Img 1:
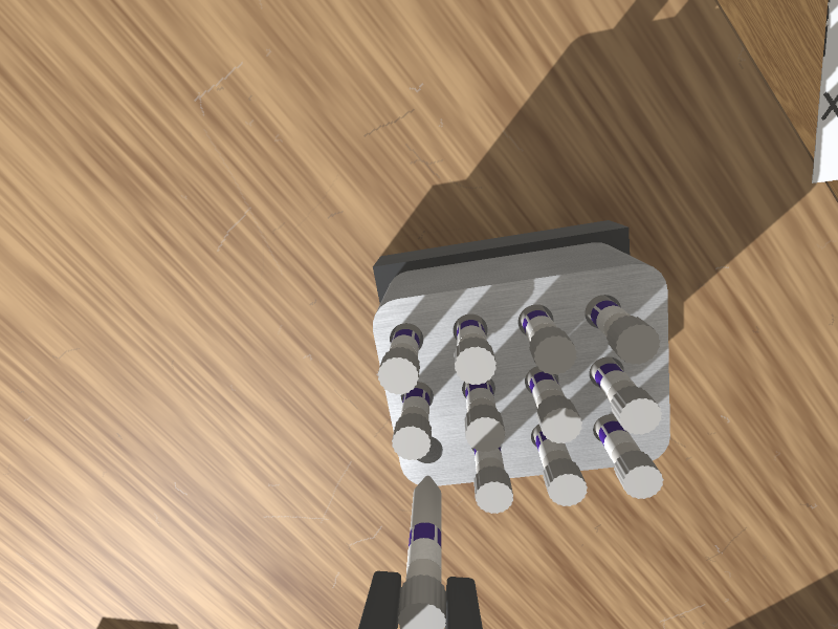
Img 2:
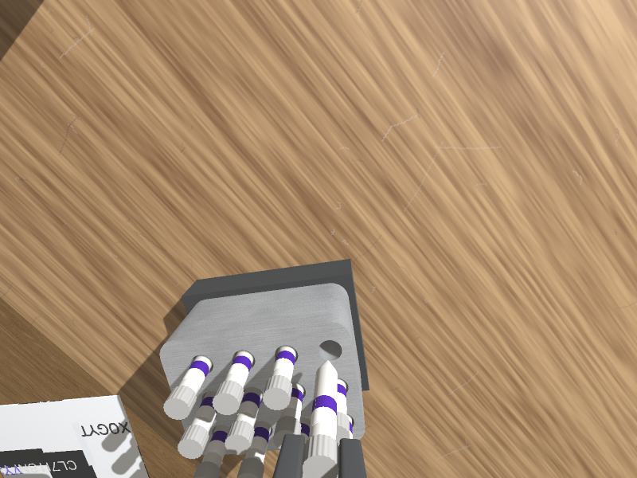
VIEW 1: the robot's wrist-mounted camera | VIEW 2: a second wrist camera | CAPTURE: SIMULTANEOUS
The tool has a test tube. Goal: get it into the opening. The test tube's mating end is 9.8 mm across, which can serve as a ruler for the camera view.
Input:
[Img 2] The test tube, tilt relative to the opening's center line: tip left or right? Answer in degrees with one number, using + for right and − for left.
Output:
1
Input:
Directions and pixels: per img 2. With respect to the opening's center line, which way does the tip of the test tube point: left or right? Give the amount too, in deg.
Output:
Right, 1 degree
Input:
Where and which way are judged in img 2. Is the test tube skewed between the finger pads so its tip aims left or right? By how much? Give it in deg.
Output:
Right, 1 degree
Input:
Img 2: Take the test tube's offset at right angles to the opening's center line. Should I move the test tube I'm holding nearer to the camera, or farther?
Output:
I should move it farther.
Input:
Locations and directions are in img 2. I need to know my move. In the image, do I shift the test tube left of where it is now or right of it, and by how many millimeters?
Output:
Right of it, 1.0 mm
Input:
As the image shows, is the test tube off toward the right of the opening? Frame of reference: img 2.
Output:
No
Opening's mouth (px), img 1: [427, 449]
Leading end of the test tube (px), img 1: [428, 478]
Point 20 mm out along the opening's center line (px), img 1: [424, 482]
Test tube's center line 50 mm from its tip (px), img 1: [422, 597]
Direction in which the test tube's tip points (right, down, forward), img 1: [0.04, -0.30, 0.95]
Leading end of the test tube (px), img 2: [327, 362]
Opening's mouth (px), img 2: [330, 350]
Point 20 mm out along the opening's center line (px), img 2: [329, 376]
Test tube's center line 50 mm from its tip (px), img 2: [321, 451]
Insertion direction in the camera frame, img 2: [0.05, -0.30, 0.95]
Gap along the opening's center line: 13.9 mm
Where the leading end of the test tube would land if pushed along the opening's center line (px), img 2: [328, 345]
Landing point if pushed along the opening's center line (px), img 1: [429, 456]
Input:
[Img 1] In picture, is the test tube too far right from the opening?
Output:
Yes
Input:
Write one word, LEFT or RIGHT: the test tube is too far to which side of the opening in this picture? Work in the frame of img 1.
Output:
RIGHT
